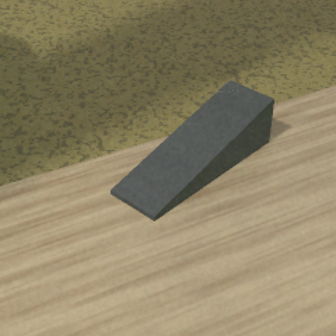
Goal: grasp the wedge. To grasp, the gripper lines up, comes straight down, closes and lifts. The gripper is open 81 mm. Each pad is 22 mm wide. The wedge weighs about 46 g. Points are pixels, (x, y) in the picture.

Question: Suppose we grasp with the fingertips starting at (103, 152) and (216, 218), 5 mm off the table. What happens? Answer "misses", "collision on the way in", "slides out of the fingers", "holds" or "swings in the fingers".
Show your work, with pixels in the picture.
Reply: Way in: clear.
The fingers overlap it by 6 mm from their tips.
Width at the pads: 30 mm
Once gripped, the pads press on it head-on.
Weight: about 46 g
Center of mass: (210, 142), 44 mm horizontally from the middle of where it's gripped
The pads can hold that.
Answer: holds
